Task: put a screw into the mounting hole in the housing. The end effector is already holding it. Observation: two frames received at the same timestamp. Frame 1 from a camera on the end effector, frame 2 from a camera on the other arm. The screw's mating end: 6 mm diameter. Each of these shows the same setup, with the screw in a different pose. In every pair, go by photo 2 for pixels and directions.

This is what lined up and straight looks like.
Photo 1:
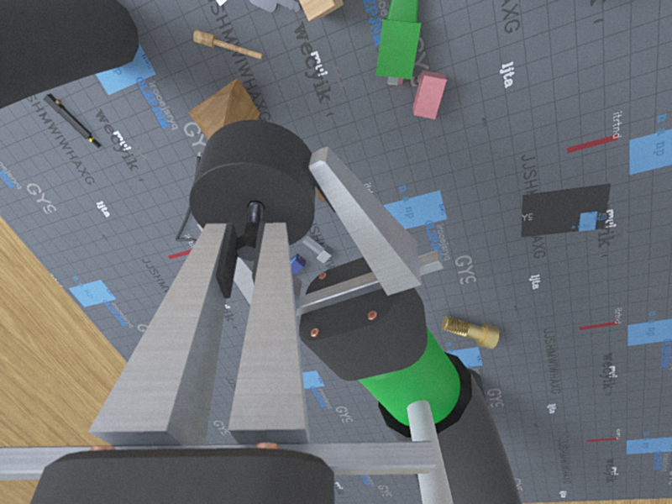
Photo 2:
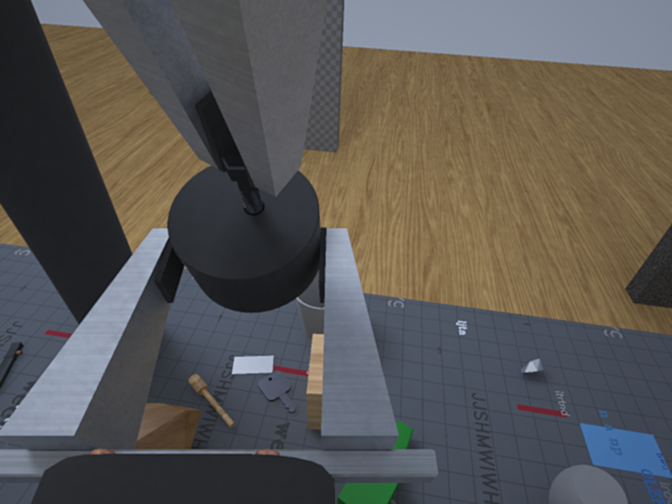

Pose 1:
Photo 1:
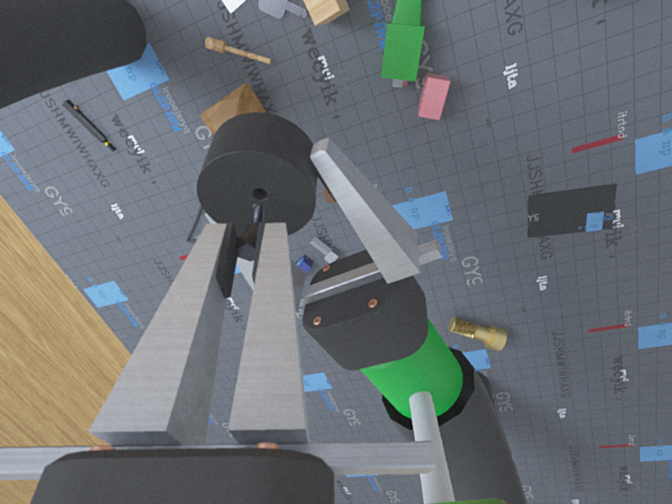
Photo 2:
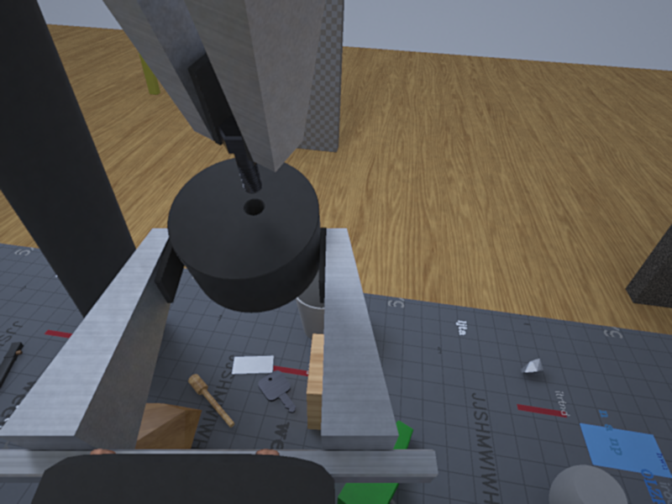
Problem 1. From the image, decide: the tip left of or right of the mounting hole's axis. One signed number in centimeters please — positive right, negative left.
0.15

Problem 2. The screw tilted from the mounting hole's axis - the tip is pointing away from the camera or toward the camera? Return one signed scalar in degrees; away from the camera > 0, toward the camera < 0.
-2

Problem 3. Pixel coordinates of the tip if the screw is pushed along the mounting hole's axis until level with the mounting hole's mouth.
(258, 205)

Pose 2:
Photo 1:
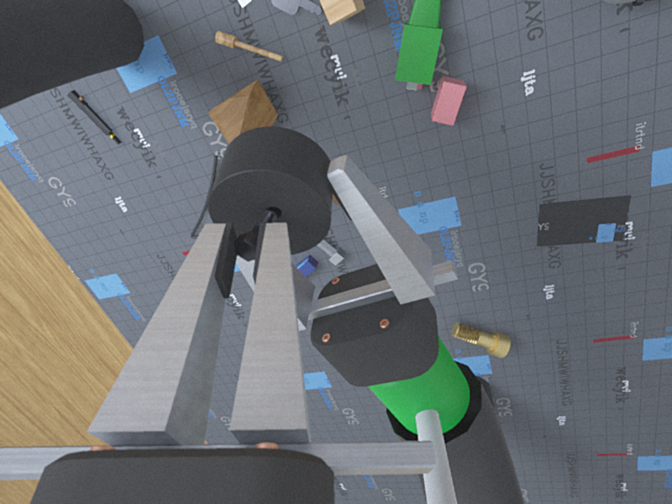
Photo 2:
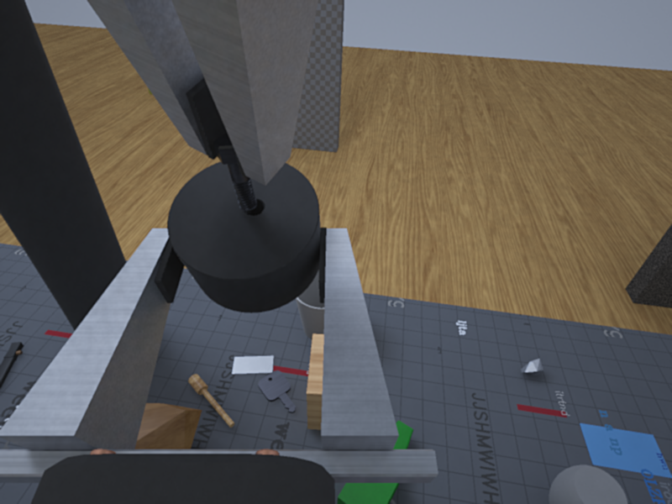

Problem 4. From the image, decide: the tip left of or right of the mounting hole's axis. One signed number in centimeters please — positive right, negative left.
-0.17

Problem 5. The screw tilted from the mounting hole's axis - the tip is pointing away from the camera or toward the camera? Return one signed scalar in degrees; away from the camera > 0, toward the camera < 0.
-18

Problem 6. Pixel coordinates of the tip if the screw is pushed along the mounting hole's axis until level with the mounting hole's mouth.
(249, 207)

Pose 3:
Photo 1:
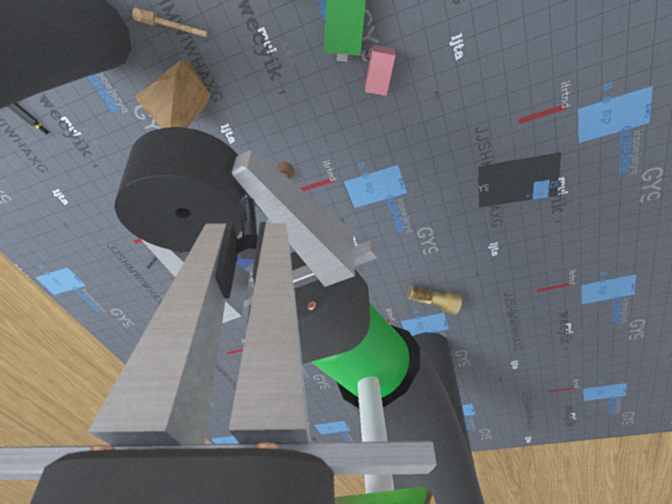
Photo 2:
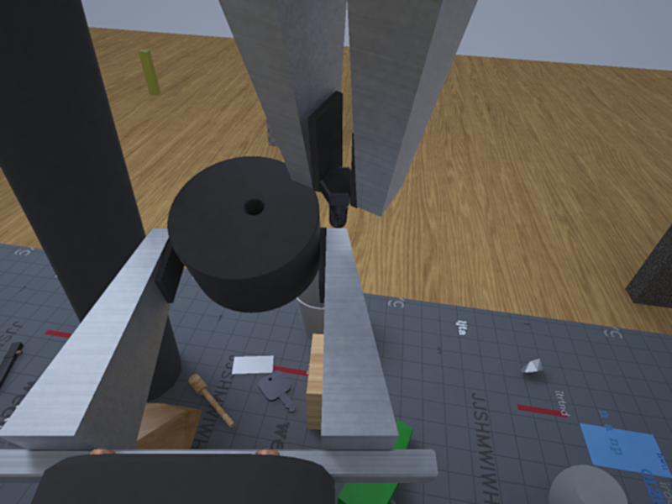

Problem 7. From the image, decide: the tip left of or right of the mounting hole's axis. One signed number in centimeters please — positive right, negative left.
2.69

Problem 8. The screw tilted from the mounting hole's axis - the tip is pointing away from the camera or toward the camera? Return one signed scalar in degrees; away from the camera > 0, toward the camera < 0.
8

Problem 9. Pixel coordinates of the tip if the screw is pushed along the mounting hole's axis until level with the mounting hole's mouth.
(337, 224)

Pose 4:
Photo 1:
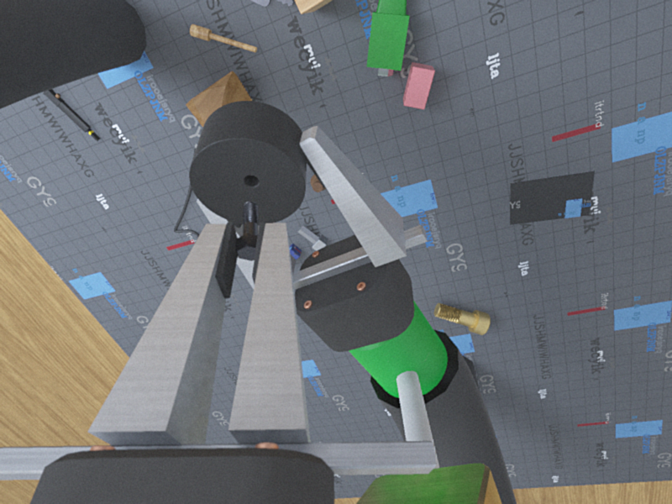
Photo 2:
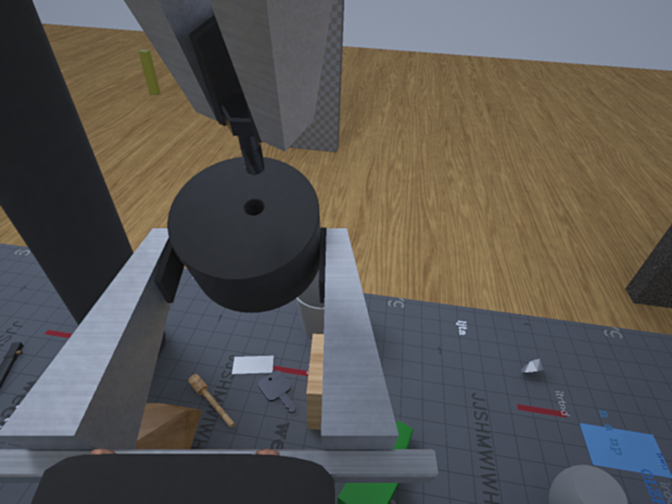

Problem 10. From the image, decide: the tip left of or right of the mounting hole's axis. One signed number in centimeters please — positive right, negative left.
0.37

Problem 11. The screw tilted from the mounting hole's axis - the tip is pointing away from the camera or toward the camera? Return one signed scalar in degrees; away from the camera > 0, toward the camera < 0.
5

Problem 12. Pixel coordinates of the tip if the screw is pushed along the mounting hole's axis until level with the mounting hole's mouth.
(264, 204)
